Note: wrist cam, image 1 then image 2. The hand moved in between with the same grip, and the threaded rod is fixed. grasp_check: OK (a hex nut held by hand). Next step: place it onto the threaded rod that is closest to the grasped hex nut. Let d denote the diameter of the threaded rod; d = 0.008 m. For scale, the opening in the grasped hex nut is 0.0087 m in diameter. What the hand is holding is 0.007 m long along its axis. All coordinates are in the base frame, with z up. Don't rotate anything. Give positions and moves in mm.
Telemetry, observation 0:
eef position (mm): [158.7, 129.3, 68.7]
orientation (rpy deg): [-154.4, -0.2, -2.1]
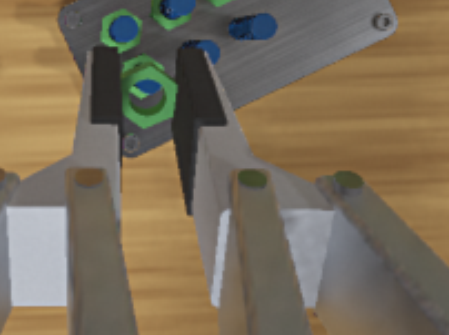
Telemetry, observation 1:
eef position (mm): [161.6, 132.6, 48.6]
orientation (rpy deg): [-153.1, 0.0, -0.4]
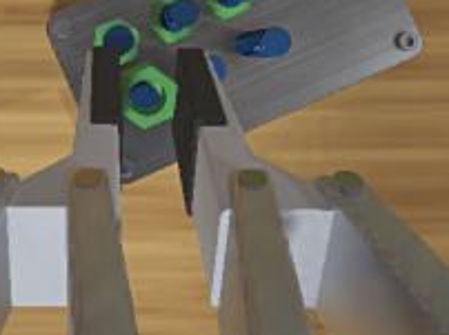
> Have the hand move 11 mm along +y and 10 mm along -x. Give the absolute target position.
[151.6, 143.6, 48.6]
